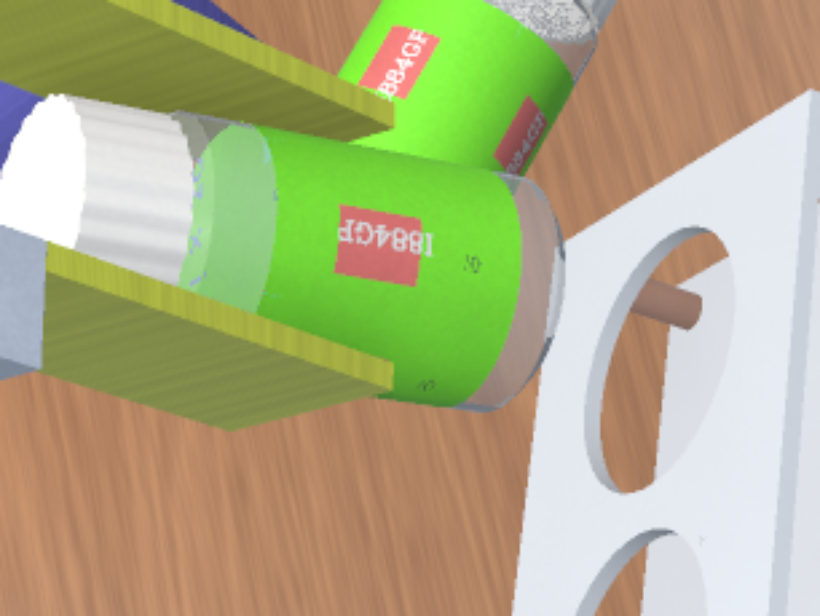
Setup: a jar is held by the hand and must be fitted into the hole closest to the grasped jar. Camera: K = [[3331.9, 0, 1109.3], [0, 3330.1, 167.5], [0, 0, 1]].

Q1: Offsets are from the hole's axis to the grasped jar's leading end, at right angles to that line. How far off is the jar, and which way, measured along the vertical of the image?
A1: 1.7 mm toward the top
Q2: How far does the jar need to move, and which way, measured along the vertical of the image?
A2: 1.7 mm toward the bottom
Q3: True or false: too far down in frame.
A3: False
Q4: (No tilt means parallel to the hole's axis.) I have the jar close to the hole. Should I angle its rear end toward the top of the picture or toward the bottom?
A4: Top
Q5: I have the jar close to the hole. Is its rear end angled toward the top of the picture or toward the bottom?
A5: Bottom
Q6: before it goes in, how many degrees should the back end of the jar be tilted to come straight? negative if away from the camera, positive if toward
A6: -3°
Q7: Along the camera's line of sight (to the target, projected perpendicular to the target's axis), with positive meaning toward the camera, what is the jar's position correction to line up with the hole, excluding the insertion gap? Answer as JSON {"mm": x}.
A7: {"mm": -3.4}
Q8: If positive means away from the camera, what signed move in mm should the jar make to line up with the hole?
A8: +3.4 mm
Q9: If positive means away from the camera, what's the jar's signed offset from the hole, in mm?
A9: -3.4 mm
